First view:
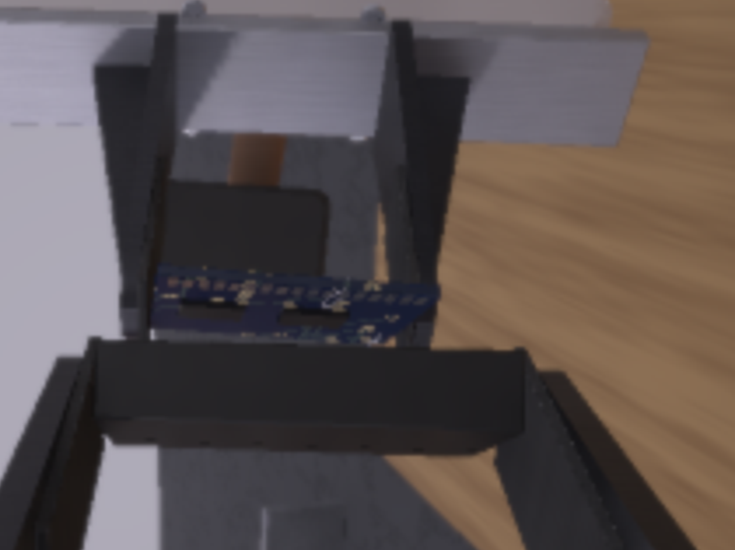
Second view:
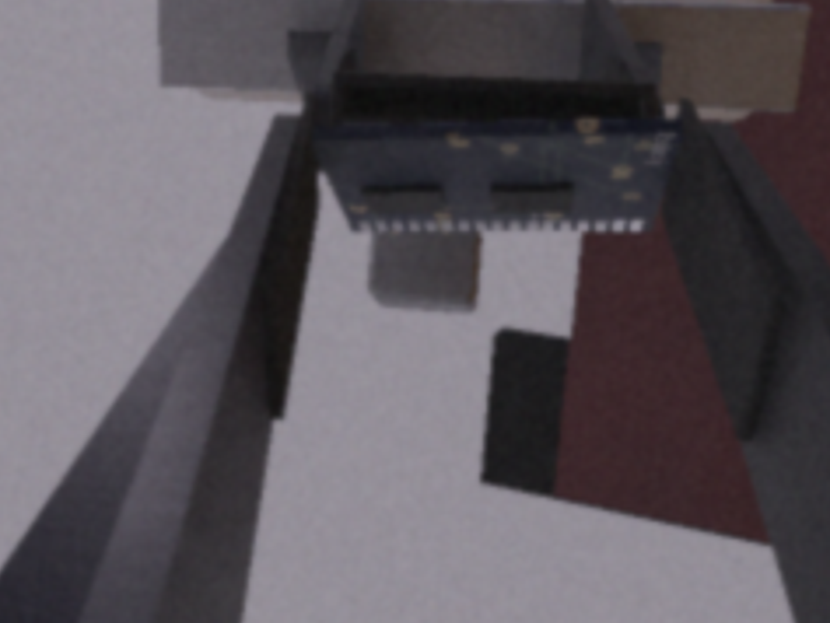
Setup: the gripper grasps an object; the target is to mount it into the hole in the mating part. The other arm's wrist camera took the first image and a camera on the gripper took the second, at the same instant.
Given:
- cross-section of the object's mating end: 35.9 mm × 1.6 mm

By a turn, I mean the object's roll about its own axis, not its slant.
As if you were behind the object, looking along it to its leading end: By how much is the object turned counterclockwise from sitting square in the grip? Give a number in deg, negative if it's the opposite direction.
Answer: 0
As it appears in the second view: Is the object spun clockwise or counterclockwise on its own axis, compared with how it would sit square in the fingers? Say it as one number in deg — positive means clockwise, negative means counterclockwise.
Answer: 0
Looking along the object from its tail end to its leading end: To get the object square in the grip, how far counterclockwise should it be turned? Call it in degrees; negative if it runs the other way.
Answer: 0
